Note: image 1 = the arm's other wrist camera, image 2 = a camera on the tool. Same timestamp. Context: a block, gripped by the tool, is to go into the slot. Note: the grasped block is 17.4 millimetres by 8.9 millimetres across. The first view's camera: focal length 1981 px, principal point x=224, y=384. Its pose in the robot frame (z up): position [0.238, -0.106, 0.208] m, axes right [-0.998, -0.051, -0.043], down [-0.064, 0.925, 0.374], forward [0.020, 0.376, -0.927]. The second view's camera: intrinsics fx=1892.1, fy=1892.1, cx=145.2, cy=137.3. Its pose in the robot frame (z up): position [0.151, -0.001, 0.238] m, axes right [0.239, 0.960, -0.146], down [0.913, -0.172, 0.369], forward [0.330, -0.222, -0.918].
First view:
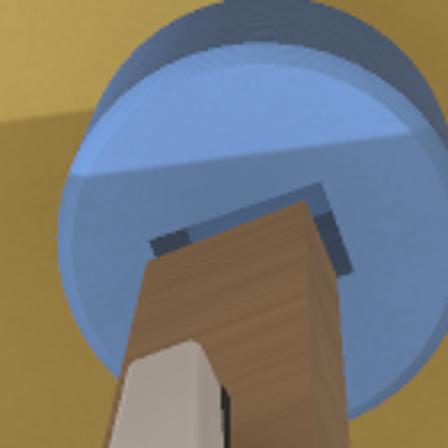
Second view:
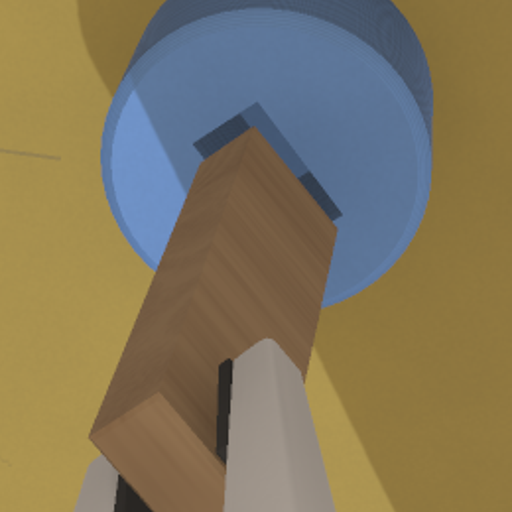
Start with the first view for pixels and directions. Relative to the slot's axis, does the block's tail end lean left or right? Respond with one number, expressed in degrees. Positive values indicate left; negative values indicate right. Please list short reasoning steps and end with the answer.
Tip at x=242, y=268
30 mm back along its center line: x=234, y=365
If it were straight, that would be at x=230, y=376
The difference has a component of 2.9 px right
At about 11.3 px/mm, that's 2.9 / 11.3 = 0.3 mm
Its tail end leans asin(0.3 / 30) = 1° that way, so its tip points left
=> -1
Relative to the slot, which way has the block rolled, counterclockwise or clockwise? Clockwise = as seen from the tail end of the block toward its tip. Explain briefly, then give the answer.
Across its tip, its midline runs from x=168, y=296 to x=316, y=239
Matched to the slot, that would run from x=167, y=294 to x=317, y=242
So it's rolled about 2° counterclockwise
=> Counterclockwise
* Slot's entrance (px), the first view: x=251, y=256
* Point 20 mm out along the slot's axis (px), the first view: x=245, y=322
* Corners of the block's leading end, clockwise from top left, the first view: x=153, y=262, x=302, y=204, x=330, y=273, x=183, y=330
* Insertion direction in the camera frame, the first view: [0.04, -0.37, 0.93]
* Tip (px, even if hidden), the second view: x=269, y=194
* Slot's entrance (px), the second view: x=267, y=179
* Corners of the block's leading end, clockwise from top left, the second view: x=206, y=162, x=254, y=129, x=332, y=226, x=284, y=258
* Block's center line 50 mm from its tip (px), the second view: x=211, y=382
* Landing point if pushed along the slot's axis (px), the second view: x=271, y=185
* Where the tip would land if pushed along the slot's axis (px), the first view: x=243, y=258
